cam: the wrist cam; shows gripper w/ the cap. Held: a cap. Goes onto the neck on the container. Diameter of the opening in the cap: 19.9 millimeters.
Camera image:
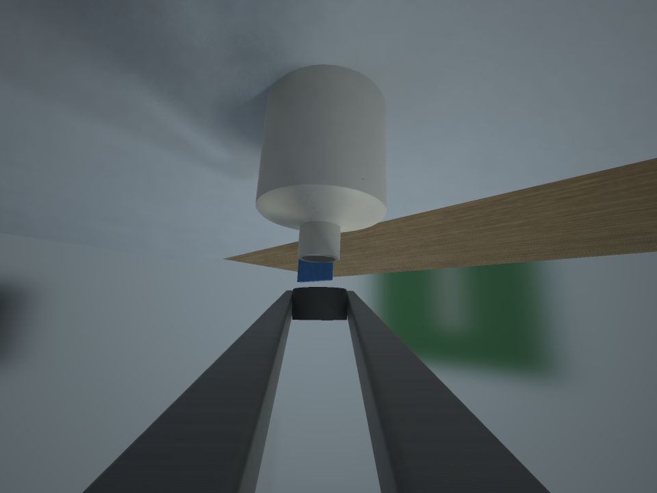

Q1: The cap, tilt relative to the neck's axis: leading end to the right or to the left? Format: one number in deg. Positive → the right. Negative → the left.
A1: -2.4

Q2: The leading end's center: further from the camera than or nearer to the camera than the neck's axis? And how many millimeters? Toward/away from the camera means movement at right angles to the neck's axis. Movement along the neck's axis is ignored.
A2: Hard to tell from this view: somewhere between 5 mm nearer and 5 mm further. I'd look again from closer, or from another side.

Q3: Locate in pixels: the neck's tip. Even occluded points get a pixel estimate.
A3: (318, 259)

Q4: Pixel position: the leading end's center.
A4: (319, 289)

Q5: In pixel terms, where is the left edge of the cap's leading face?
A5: (293, 289)

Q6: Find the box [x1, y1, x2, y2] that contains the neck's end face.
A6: [297, 254, 339, 262]

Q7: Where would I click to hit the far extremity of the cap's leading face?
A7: (319, 291)

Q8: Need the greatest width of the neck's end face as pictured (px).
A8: 42 px

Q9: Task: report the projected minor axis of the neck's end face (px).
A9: 8 px

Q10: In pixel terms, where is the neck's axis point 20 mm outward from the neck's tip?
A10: (316, 303)

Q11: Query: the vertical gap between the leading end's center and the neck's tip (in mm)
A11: 14 mm

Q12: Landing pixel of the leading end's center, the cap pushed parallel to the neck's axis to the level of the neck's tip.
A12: (321, 259)
